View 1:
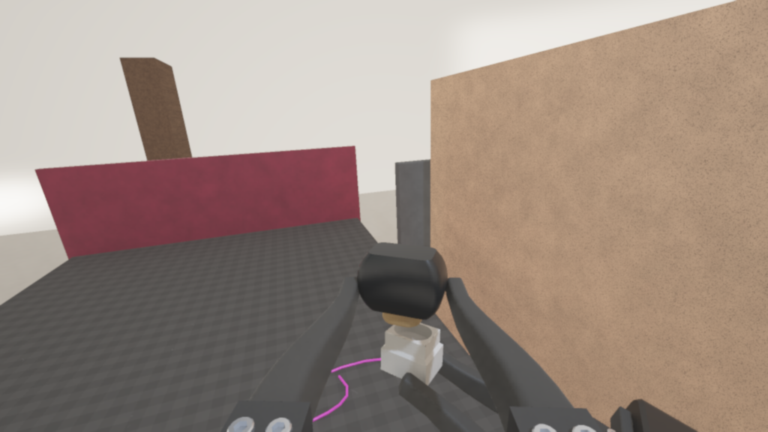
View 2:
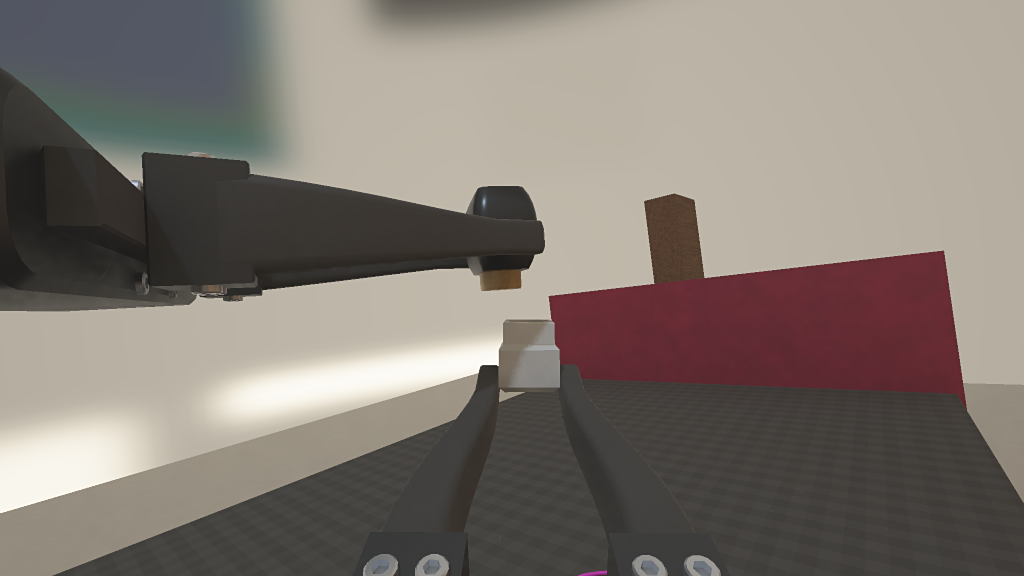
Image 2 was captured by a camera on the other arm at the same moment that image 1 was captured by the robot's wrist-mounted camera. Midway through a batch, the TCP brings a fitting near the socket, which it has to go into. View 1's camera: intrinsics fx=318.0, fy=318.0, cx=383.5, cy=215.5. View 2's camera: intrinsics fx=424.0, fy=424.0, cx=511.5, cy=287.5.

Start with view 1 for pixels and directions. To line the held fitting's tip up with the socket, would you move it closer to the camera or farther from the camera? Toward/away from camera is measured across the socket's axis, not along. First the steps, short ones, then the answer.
View 1: leading end at (402, 317), socket at (412, 330)
View 2: leading end at (500, 289), socket at (528, 320)
Let g be the gap along the axis, d the offset away from view 1's camera, and s the offset to the right in view 1
s ≈ -5.4 mm
In view 1 it looks 5.3 mm out along the axis: 0.85 g + 0.53 d + 0.01 s = 5.3
In view 2 it looks -10.1 mm across the axis (right is positive): 0.88 d + 0.48 s = -10.1
Solving: g = 11.6 mm, d = -8.5 mm
So: farther

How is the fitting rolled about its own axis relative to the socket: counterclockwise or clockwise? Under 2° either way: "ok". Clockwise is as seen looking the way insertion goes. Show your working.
Across its leading end, its midline runs from (384, 314) to (421, 321)
Matched to the socket, that would run from (386, 312) to (419, 323)
So it's rolled about 14° counterclockwise
So: counterclockwise

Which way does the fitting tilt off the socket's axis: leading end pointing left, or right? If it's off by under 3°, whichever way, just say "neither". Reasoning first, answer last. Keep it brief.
Leading end at (402, 317)
30 mm back along its center line: (402, 261)
If it were straight, that would be at (403, 259)
The difference has a component of 1.0 px left
At about 2.15 px/mm, that's 1.0 / 2.15 = 0.5 mm
Its back end leans asin(0.5 / 30) = 1° that way, so its leading end points right
So: neither

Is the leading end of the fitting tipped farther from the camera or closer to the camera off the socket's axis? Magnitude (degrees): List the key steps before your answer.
If it were straight, the fitting would be seen about 60° from end-on
It's seen about 57° from end-on
Its back end leans 60 - 57 = 3° closer to the camera, so its leading end points farther from the camera
So: 3° farther

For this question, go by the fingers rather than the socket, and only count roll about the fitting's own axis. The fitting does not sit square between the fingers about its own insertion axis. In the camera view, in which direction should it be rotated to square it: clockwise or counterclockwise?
Counterclockwise

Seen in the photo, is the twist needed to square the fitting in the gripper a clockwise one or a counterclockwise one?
It's a counterclockwise twist.
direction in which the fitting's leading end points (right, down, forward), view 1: [0.01, 0.96, 0.26]
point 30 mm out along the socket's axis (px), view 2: (527, 240)
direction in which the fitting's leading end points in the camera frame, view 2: [0.06, 1.00, -0.02]
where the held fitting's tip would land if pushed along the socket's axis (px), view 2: (501, 320)
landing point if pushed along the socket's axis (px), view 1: (402, 339)

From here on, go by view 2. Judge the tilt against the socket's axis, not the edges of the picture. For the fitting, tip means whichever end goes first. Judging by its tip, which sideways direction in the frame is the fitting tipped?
Right

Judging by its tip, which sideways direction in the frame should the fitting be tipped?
Left
